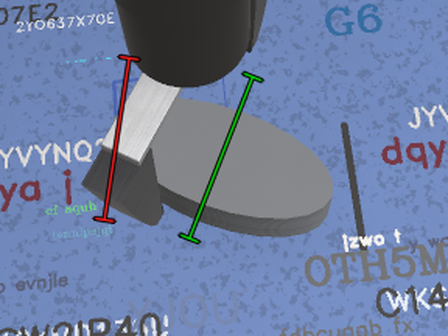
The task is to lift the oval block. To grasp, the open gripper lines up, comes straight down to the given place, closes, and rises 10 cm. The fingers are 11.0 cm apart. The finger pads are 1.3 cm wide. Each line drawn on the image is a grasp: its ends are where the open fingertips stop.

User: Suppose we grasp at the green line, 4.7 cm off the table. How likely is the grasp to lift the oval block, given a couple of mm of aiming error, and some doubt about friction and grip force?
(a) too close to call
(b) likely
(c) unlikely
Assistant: c
